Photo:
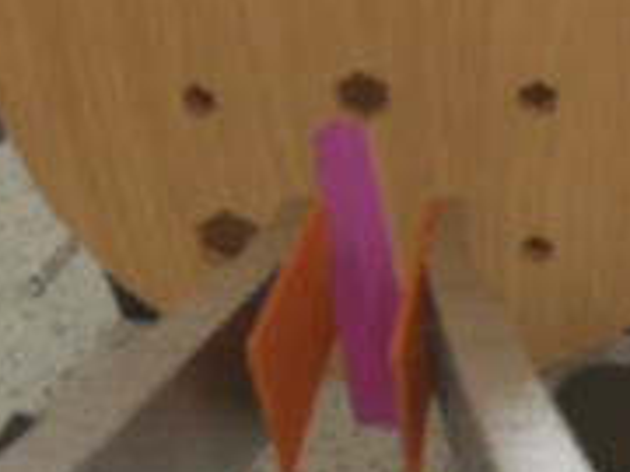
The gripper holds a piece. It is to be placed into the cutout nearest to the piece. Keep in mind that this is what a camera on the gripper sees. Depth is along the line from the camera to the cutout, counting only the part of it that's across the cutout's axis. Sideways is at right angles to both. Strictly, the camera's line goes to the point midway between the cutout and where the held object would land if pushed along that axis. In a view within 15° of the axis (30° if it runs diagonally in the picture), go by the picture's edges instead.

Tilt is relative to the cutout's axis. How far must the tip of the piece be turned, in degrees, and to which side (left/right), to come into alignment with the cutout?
17 degrees, right
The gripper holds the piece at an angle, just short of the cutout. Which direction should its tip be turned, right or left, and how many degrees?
Right, 17 degrees
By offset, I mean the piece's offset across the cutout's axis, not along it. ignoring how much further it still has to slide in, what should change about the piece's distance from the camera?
make it farther
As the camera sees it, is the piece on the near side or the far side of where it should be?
the near side
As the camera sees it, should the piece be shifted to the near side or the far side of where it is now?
the far side
